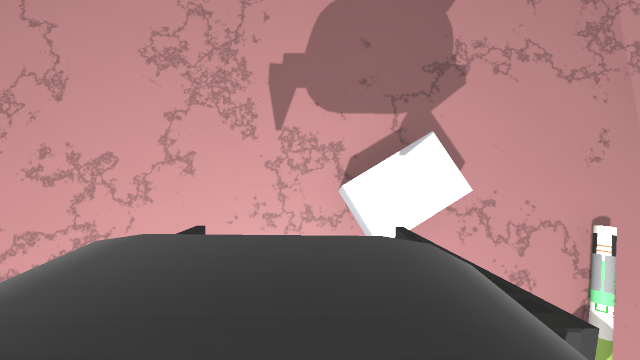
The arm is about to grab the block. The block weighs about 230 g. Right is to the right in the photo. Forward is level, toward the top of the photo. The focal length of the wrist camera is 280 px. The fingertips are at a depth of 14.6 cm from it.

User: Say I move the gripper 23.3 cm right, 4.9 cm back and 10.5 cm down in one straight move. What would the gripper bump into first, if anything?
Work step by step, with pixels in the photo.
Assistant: Path of the gripper's tip: [300, 231] to [575, 282]
Height above the table: 13.0 cm to 2.5 cm
Nothing is in the way.
Answer: Nothing

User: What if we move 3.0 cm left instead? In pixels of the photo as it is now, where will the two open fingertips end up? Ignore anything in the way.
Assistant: [147, 230] and [337, 232]

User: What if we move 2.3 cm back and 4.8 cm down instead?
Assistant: [232, 260] and [377, 262]

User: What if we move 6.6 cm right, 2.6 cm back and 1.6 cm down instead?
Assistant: [331, 276] and [506, 278]

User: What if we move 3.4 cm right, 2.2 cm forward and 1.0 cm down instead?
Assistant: [274, 190] and [449, 192]

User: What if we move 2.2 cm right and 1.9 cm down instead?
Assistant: [256, 229] and [424, 230]

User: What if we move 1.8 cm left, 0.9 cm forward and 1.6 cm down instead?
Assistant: [186, 213] and [355, 215]

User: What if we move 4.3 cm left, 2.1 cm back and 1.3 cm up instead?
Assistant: [99, 278] and [312, 279]
